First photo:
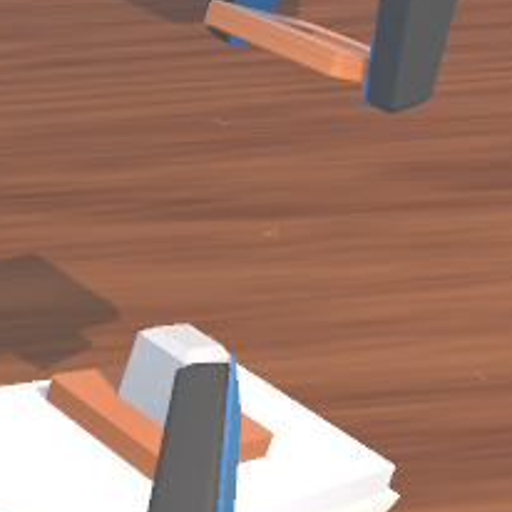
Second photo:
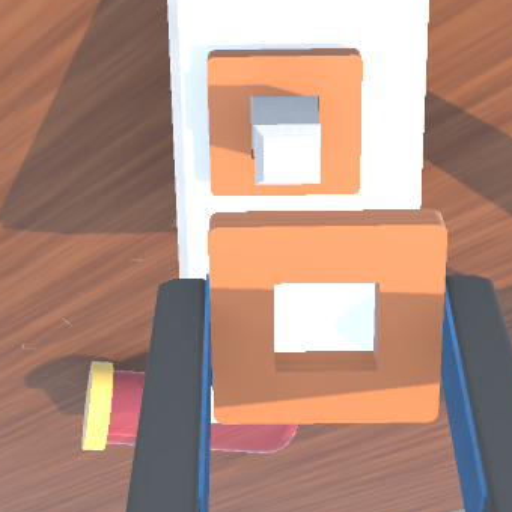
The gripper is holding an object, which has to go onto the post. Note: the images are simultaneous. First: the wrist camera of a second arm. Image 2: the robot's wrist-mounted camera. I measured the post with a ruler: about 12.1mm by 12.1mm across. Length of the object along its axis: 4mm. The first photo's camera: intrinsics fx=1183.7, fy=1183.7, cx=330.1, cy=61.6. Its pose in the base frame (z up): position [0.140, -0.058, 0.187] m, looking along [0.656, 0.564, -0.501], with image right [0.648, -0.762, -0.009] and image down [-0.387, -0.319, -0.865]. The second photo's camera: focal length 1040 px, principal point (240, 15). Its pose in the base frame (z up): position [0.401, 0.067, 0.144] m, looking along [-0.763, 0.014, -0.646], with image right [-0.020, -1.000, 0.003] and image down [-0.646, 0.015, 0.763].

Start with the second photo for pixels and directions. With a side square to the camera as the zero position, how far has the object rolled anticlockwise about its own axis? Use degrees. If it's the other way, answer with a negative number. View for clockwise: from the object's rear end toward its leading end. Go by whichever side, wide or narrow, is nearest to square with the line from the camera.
-6.0

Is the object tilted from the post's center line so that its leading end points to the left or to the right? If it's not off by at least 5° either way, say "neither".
neither

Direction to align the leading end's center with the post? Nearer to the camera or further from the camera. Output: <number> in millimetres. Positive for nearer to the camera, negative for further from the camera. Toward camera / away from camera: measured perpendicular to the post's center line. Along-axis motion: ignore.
-4.6

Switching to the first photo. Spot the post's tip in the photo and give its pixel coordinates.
(188, 336)

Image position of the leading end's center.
(315, 59)

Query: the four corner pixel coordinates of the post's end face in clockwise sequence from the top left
(155, 326), (187, 323), (221, 345), (189, 349)

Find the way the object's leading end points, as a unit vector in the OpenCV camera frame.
[-0.33, 0.94, 0.09]

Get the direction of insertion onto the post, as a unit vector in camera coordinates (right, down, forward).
[-0.33, 0.94, 0.09]

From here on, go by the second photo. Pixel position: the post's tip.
(287, 159)

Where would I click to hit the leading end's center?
(324, 308)

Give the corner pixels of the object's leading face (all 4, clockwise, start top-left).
(208, 210), (441, 207), (432, 400), (214, 402)

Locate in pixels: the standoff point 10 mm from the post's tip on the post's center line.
(289, 185)

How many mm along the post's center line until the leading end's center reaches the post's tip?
53.0 mm

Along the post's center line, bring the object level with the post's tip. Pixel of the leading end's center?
(304, 134)

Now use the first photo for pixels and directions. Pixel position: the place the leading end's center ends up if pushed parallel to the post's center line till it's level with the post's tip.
(218, 341)
